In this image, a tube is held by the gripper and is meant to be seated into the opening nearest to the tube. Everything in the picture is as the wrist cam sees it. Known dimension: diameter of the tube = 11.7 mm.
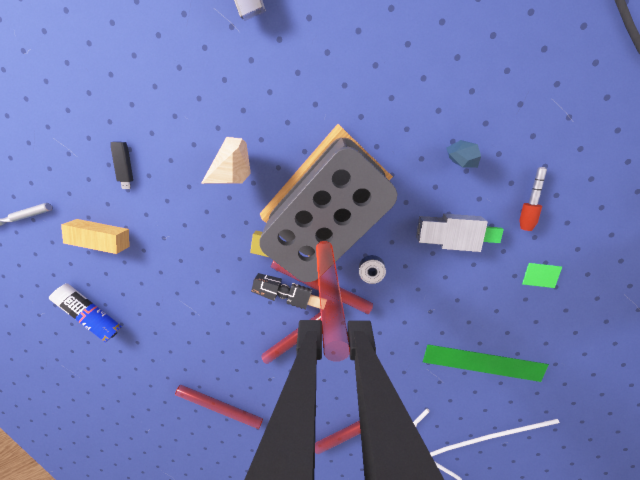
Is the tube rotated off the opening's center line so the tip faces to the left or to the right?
Left
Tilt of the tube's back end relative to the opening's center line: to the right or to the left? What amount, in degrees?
Right, 3 degrees
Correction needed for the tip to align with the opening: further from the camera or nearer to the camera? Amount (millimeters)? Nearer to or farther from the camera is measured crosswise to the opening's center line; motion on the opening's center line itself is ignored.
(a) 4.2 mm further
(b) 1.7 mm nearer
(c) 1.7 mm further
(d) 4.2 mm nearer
d
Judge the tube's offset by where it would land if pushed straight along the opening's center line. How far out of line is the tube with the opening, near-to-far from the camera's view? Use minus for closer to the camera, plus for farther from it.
+4.2 mm
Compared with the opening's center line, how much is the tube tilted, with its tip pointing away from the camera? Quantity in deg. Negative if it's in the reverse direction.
0
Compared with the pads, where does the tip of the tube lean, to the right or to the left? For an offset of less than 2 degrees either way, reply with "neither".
Left
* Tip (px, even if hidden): (324, 247)
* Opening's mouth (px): (324, 235)
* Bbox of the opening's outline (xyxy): [315, 227, 333, 243]
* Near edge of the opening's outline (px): (324, 227)
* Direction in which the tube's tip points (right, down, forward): [-0.04, -0.42, 0.91]
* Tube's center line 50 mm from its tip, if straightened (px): (324, 285)
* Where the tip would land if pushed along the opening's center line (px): (324, 241)
